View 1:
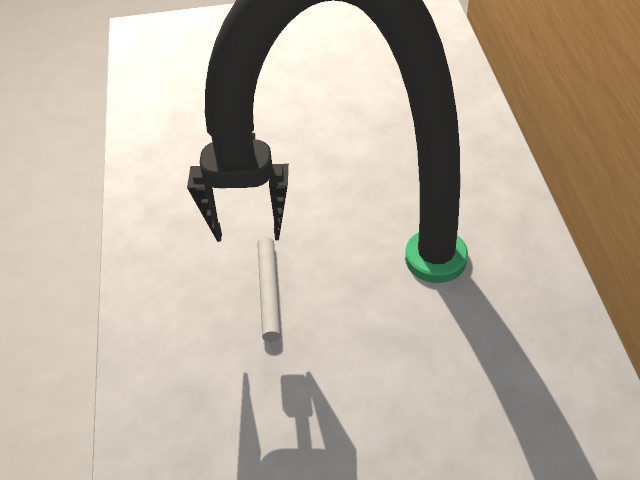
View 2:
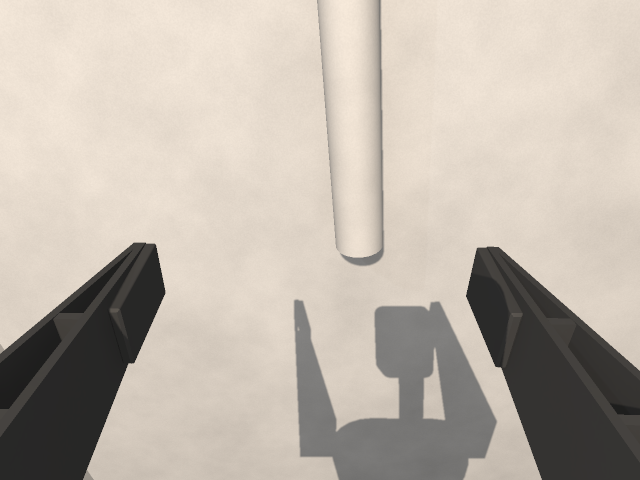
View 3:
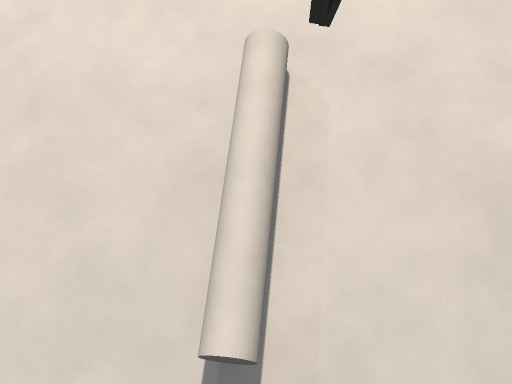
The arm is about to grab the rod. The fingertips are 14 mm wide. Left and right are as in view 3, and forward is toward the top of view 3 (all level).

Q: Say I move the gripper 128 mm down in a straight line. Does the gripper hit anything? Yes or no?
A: No
